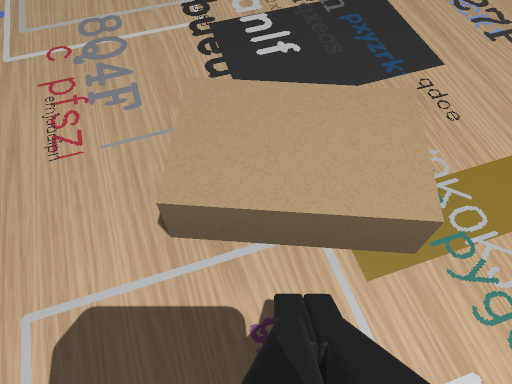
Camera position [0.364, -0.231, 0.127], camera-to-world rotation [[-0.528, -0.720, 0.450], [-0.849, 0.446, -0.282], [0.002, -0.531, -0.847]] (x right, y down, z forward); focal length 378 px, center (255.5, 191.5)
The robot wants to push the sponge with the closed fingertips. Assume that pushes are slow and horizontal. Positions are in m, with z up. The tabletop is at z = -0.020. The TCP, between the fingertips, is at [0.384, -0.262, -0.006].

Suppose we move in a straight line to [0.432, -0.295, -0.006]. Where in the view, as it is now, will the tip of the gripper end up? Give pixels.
[298, 176]

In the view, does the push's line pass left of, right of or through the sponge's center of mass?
Through it

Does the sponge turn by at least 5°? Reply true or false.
false

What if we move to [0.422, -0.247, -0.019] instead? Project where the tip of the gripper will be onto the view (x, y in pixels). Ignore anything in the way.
[214, 260]

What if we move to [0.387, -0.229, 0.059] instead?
[179, 305]
